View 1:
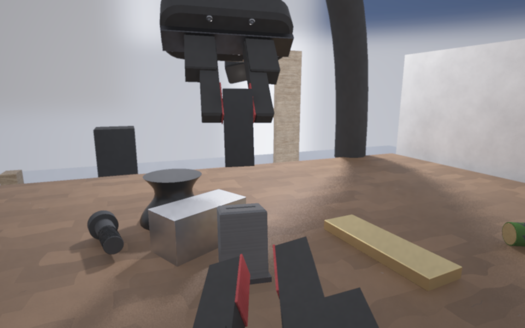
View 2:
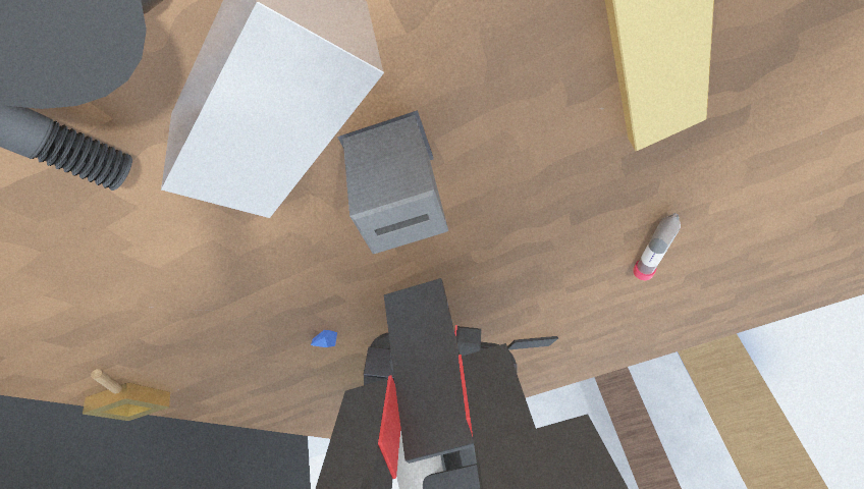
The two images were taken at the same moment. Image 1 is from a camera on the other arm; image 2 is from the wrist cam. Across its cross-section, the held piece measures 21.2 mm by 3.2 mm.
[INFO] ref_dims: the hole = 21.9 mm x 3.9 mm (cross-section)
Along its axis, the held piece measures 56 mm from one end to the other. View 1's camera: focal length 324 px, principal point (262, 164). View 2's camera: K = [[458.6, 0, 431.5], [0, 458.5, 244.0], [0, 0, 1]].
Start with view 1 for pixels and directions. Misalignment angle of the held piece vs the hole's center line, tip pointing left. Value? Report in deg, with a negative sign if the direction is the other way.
0
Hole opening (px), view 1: (241, 207)
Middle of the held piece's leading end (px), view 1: (239, 166)
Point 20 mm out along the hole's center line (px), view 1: (240, 180)
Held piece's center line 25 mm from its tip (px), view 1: (238, 132)
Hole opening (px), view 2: (401, 225)
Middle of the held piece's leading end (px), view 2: (413, 288)
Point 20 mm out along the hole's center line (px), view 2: (409, 265)
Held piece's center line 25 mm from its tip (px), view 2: (425, 352)
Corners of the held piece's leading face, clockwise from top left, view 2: (383, 294), (441, 277), (443, 282), (386, 298)
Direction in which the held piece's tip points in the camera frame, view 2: [-0.17, -0.76, 0.62]
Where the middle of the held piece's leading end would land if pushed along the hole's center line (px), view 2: (402, 225)
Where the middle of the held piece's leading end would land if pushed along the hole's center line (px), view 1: (241, 207)
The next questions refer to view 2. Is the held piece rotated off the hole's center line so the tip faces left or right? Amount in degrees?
0°
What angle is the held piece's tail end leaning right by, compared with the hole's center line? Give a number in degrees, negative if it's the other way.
0
